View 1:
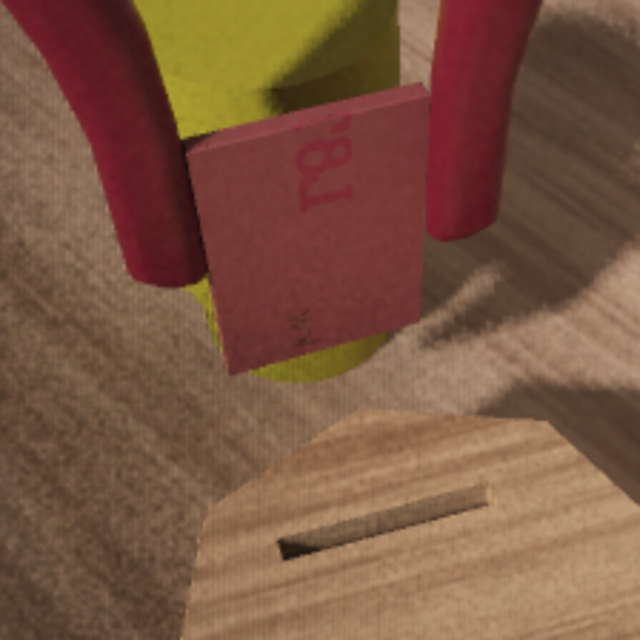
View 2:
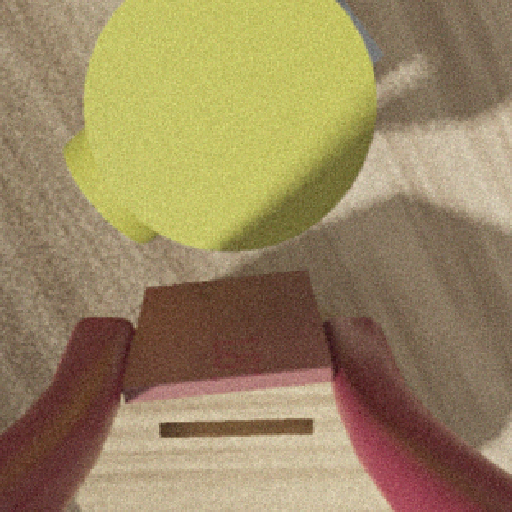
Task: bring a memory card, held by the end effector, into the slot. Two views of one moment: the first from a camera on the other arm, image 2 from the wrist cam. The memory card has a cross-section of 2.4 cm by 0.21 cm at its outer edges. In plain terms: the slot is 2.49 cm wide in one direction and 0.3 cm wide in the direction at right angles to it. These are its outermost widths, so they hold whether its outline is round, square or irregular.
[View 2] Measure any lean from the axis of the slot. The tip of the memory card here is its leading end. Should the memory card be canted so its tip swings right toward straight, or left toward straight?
Right
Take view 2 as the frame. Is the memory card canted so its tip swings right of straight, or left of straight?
Left
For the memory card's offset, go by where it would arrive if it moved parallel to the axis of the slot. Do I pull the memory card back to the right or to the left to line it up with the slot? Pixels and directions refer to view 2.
right
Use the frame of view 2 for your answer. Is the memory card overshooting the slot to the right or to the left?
left
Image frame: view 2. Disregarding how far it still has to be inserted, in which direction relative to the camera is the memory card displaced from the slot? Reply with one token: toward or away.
toward
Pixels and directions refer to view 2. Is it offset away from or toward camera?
Toward
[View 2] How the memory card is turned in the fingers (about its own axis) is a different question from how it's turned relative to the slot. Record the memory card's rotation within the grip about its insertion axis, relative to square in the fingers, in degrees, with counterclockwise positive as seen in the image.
+7°
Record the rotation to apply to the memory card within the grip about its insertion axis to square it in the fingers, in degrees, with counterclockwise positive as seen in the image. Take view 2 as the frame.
-7°
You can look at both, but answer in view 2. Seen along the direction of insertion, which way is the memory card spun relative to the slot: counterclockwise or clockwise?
It's spun counterclockwise.
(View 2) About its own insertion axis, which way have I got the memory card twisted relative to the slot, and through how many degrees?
Counterclockwise, through 4 degrees.
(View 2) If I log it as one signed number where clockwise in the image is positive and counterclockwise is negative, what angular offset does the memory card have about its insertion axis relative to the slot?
-4°
